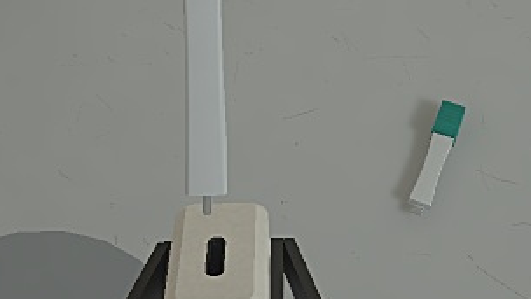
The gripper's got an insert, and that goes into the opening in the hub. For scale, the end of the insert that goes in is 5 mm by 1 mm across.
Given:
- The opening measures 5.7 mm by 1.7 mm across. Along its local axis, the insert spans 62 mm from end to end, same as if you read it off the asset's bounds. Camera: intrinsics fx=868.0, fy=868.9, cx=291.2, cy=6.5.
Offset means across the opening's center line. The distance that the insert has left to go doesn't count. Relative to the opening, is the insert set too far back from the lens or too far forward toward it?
Too far back from the lens, 1 mm.
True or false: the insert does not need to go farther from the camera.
True
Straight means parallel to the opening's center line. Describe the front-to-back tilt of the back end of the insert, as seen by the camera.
Leaning away from the camera
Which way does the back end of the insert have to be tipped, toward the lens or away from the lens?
Toward the lens
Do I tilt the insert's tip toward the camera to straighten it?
No.
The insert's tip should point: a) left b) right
b
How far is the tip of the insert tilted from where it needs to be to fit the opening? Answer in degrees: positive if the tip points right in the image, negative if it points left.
-3°
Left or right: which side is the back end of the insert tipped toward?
Right
